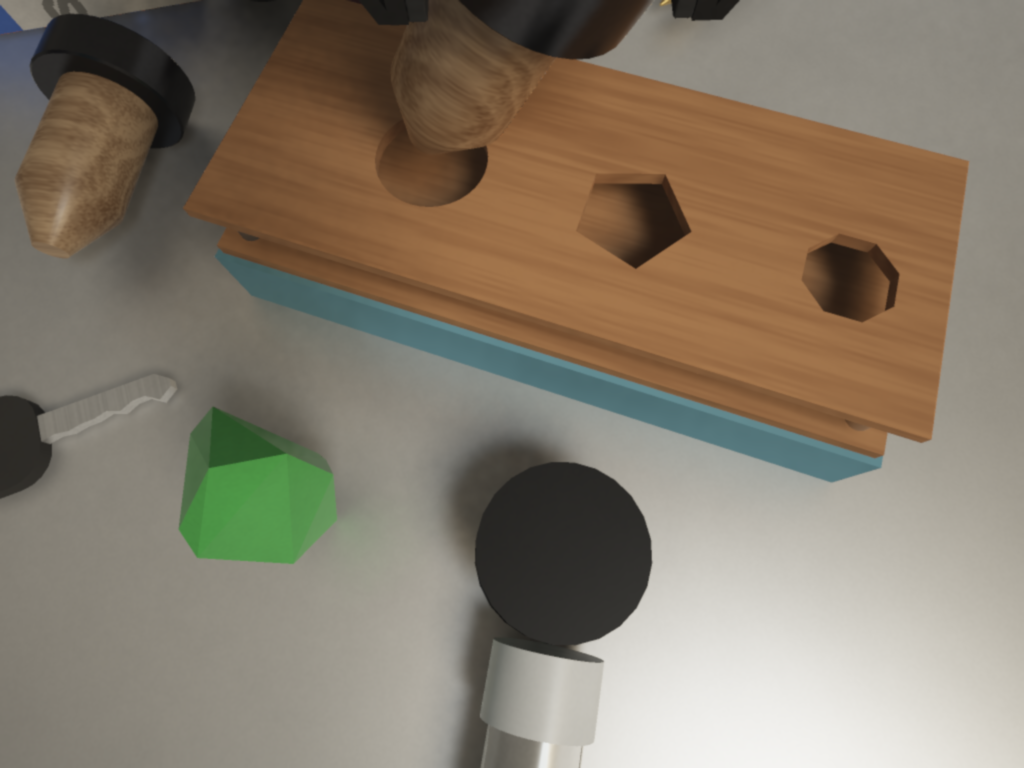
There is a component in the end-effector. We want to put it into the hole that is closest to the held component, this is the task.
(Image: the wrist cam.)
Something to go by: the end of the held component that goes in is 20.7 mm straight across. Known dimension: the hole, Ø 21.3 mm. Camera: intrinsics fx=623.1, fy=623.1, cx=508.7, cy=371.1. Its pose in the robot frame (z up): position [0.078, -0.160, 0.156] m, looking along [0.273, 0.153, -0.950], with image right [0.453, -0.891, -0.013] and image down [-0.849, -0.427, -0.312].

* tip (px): (427, 137)
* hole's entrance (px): (431, 157)
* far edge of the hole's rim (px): (422, 112)
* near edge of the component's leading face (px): (430, 154)
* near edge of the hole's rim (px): (441, 205)
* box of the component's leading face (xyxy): [408, 120, 445, 155]
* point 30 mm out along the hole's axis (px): (403, 23)
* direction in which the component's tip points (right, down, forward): [-0.44, 0.28, 0.85]
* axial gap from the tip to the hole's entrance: 6 mm
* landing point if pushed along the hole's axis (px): (431, 157)
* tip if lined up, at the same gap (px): (427, 138)
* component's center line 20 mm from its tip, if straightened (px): (409, 48)
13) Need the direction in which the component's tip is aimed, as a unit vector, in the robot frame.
[-0.21, 0.40, -0.89]
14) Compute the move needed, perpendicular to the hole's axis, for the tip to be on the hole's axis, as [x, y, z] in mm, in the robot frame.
[-0.1, -0.1, 0.0]
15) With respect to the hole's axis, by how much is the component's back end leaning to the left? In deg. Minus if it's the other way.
-26
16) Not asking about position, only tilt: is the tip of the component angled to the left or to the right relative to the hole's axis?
left
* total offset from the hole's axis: 0 mm
